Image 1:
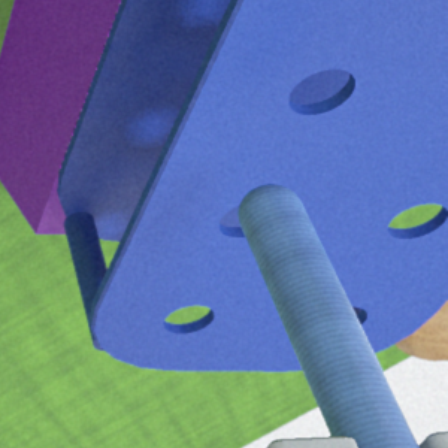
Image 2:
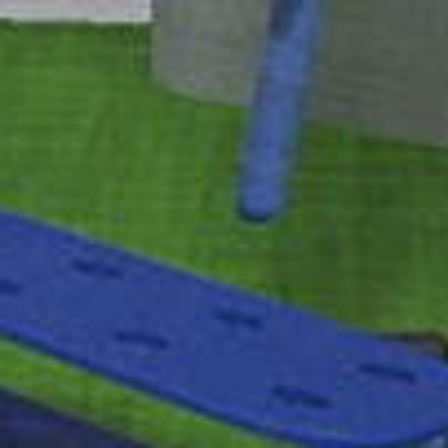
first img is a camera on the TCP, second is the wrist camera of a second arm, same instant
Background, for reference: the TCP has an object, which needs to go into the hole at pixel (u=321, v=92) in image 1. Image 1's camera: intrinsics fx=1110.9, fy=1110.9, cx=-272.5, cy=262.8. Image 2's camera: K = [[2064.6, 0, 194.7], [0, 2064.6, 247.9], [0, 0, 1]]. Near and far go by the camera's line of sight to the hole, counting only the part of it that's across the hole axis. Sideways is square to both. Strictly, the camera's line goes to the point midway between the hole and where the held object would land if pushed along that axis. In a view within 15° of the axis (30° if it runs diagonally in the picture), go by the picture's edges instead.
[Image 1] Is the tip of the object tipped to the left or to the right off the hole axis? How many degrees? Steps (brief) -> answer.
Tip at (260, 191)
30 mm back along its center line: (365, 423)
If it were straight, that would be at (353, 423)
The difference has a component of 11.4 px to the right
At about 11.58 px/mm, that's 11.4 / 11.58 = 1.0 mm
Its rear end leans asin(1.0 / 30) = 2° that way, so its tip points to the left
So: left, 2 deg
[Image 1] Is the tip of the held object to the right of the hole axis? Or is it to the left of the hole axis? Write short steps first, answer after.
Tip at (260, 191), hole at (321, 92)
Gap along the axis ≈ 11.0 mm
Pushed straight in, it lands at (233, 123)
Its miss has a component of 93.7 px to the left
Scale that way ≈ 9.57 px/mm
Offset = 93.7 / 9.57 = 9.8 mm
So: left
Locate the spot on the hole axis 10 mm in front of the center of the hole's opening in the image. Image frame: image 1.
(352, 155)
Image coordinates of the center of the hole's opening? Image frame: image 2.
(237, 318)
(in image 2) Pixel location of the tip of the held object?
(254, 223)
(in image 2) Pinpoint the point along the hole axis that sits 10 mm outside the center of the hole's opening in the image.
(252, 245)
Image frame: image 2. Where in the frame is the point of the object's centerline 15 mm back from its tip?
(274, 114)
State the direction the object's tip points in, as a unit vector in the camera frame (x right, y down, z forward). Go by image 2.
[-0.18, 0.95, 0.25]
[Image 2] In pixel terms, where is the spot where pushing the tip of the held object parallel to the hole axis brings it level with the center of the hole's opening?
(237, 301)
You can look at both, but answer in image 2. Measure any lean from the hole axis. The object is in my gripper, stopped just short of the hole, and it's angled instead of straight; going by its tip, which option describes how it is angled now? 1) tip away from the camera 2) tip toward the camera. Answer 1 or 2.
1
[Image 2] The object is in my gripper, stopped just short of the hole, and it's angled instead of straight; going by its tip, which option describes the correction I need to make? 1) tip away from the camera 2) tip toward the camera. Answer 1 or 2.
2
